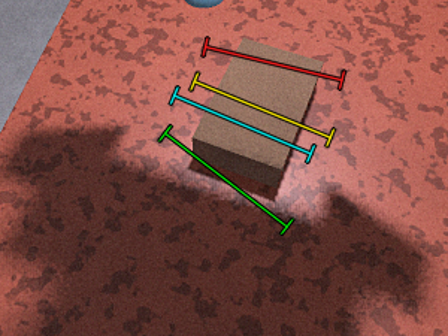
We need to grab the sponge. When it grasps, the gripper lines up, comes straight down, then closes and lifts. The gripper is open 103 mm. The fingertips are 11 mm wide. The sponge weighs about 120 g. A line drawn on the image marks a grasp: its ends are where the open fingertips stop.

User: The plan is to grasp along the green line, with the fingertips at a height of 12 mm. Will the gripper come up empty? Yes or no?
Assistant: Yes
